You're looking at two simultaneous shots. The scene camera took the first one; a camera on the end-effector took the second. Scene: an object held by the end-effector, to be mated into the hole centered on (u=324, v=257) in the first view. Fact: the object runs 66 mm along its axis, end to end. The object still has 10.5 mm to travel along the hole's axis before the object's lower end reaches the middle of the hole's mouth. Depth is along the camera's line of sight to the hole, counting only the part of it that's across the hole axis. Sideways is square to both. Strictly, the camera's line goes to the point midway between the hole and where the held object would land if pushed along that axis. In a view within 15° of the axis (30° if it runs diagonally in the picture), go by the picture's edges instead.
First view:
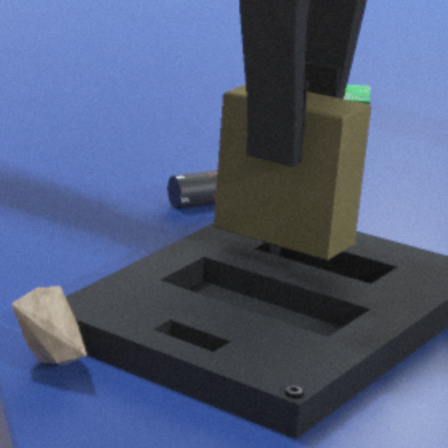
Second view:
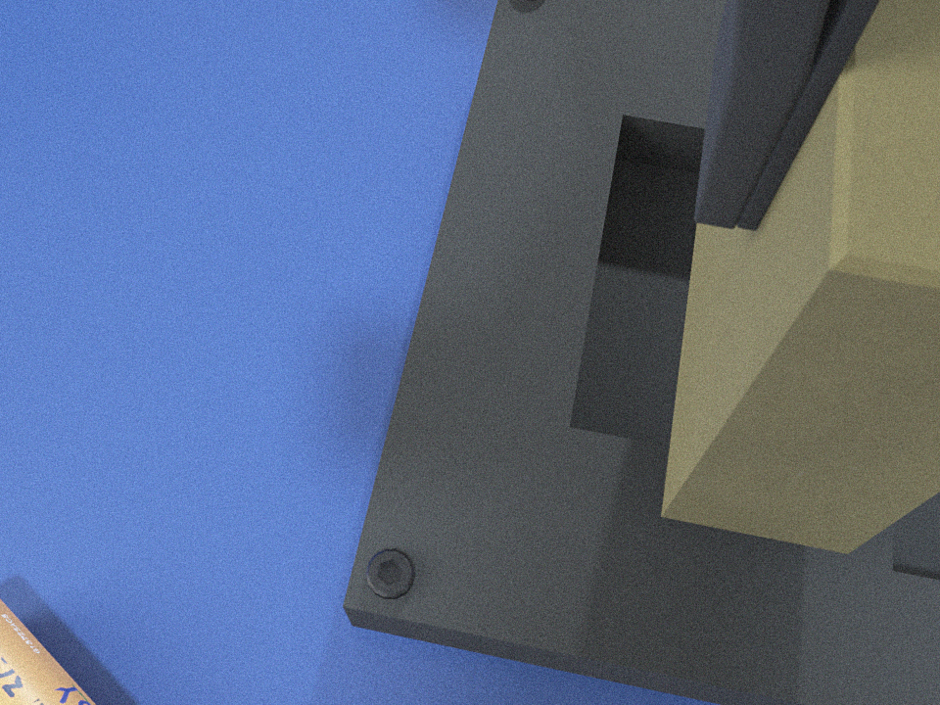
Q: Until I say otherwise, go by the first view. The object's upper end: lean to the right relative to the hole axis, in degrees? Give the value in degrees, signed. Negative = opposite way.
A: 0
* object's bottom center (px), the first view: x=282, y=236
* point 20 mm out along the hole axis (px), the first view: x=328, y=217
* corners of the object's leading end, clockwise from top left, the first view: x=216, y=227, x=242, y=214, x=352, y=245, x=326, y=260
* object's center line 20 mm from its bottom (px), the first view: x=286, y=195
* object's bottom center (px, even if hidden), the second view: x=767, y=340
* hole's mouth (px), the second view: x=675, y=272
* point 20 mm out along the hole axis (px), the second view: x=704, y=202
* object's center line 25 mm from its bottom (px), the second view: x=826, y=249
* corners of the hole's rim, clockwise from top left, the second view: x=622, y=114, x=766, y=139, x=737, y=460, x=569, y=427
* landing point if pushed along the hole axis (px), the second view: x=747, y=370
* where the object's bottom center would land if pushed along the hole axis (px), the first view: x=280, y=257

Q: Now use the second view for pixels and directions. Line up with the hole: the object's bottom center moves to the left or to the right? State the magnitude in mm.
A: 16.9 mm left

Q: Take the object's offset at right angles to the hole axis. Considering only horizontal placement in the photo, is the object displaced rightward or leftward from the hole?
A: It's displaced rightward.
